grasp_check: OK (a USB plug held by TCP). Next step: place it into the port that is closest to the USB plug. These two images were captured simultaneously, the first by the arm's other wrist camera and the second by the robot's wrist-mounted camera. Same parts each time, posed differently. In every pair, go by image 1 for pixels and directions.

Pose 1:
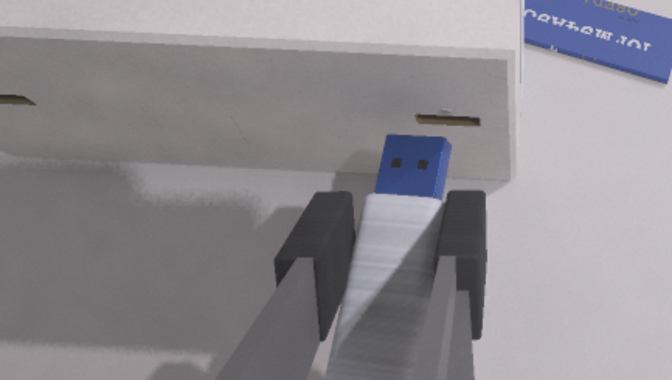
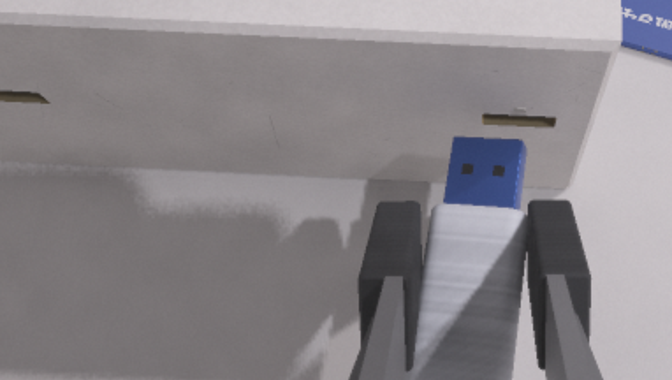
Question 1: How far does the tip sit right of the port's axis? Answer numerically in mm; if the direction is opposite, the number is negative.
-5.1
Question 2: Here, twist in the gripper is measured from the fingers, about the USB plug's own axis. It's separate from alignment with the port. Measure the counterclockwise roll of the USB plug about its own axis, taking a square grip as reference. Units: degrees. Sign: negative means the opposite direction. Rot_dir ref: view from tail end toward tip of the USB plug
+13
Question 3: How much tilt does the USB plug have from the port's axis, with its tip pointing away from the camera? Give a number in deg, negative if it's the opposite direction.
-1

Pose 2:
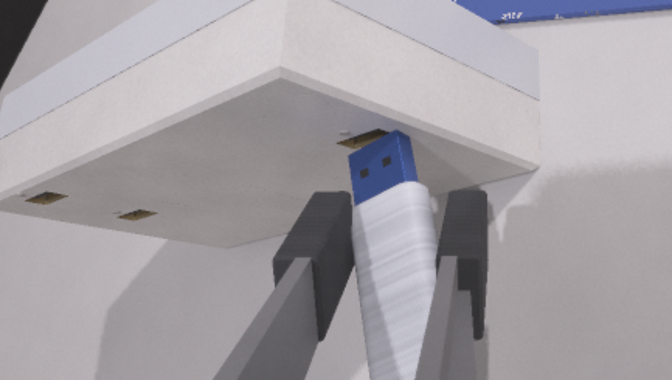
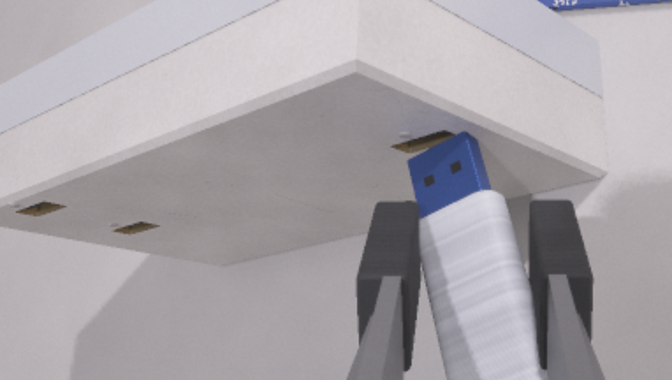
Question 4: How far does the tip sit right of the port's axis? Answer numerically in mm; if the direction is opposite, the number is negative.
+2.4
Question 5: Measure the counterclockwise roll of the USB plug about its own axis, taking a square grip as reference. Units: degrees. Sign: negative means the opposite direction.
+29
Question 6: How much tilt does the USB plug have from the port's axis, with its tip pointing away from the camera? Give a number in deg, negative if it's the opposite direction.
+13

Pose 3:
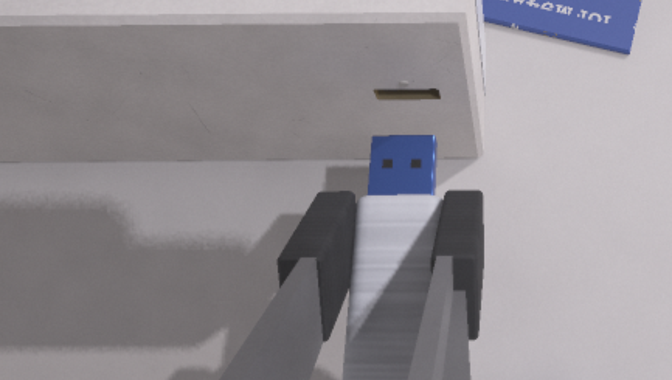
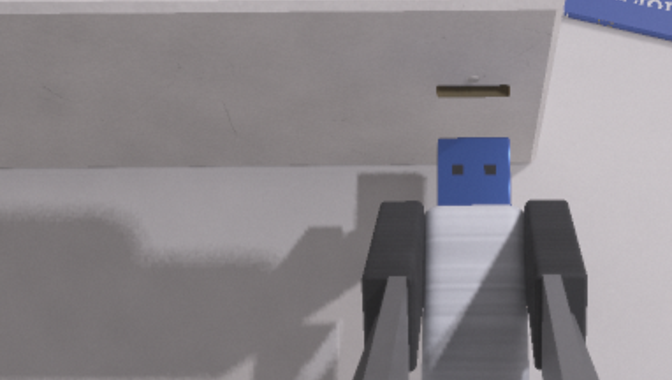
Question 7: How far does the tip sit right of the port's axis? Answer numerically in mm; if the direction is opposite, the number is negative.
0.0
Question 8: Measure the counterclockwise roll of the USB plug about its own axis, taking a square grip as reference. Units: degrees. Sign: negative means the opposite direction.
0
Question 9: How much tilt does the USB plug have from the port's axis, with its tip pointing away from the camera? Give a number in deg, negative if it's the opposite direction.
0

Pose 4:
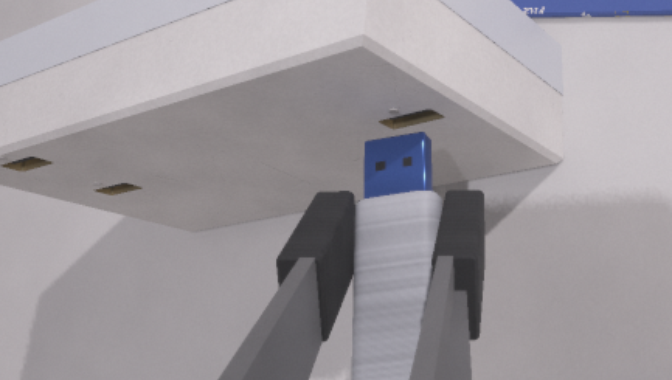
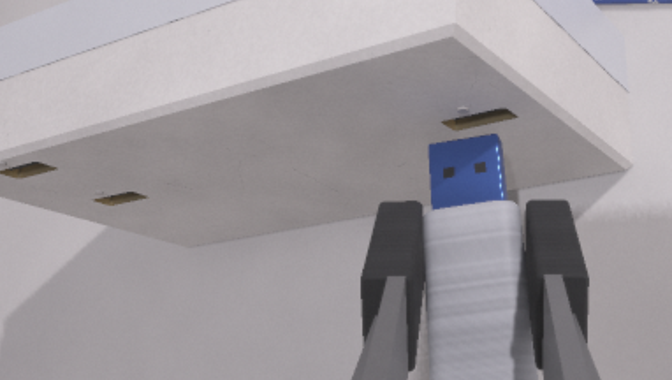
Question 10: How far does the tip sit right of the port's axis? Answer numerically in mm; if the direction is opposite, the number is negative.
-2.3
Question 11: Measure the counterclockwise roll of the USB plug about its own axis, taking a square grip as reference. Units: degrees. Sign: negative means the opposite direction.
+13
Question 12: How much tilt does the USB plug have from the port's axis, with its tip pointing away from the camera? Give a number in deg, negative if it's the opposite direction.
+3
